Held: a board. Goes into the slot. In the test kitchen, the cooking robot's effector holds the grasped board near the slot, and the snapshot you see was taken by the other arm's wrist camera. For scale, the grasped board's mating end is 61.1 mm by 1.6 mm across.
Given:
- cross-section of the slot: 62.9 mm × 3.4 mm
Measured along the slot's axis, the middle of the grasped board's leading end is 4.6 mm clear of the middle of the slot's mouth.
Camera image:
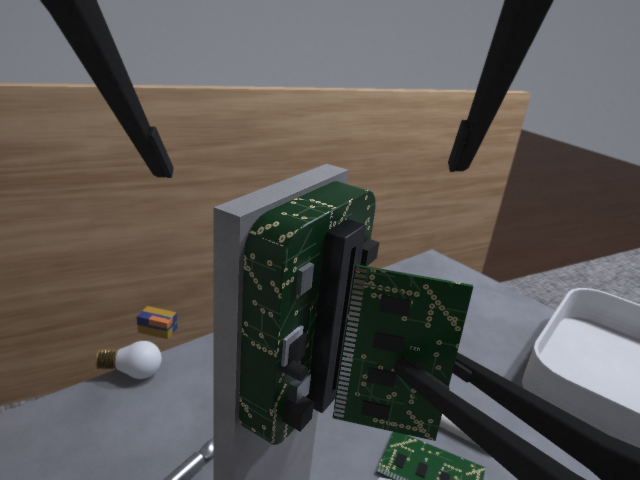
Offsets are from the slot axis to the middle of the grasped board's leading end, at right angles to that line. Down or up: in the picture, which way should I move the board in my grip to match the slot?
up
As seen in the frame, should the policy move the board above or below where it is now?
Above
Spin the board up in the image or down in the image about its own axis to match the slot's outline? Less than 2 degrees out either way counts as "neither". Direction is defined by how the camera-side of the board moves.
down
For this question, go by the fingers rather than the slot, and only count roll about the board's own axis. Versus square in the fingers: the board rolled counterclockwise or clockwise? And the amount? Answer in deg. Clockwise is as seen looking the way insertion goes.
5 degrees clockwise
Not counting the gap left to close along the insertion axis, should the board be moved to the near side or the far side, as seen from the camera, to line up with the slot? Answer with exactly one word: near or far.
far
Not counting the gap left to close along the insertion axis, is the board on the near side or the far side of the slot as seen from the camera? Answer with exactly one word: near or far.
near
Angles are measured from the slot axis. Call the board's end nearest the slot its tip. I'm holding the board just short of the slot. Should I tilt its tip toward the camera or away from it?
Away from the camera.
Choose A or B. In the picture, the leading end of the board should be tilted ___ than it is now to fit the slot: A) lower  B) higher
B
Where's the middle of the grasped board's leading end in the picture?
(343, 345)
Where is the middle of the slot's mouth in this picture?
(342, 324)
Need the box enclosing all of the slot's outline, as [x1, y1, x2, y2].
[331, 245, 356, 393]
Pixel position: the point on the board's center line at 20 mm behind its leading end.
(400, 357)
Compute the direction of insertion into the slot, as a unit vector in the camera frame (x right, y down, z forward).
[-0.84, -0.30, 0.44]
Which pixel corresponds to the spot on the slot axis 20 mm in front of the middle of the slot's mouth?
(393, 347)
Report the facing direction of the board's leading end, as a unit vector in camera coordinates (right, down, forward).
[-0.98, -0.17, 0.14]
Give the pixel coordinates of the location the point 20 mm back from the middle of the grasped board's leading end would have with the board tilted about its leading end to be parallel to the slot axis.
(396, 370)
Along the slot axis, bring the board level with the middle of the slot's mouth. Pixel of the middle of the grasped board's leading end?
(331, 340)
